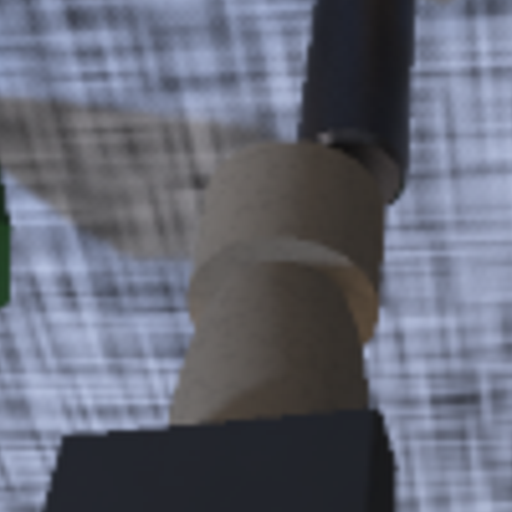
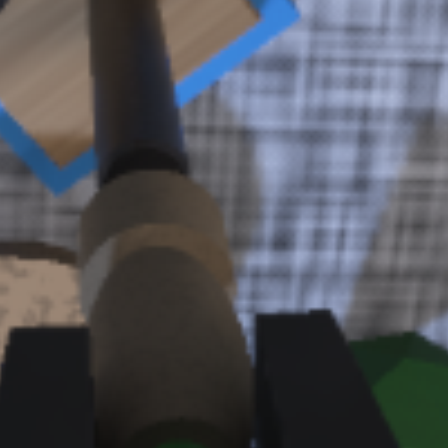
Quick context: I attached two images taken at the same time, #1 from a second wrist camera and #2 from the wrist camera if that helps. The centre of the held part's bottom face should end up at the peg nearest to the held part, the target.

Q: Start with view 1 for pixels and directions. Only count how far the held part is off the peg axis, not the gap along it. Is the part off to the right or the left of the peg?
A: It's off to the left.
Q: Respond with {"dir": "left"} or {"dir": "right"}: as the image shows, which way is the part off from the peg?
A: {"dir": "left"}
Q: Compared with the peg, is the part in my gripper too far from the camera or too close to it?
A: It's too far from the camera.
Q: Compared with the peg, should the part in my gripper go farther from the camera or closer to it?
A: It should go closer to the camera.
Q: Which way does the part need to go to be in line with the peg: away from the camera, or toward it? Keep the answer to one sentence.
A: It needs to go toward the camera.
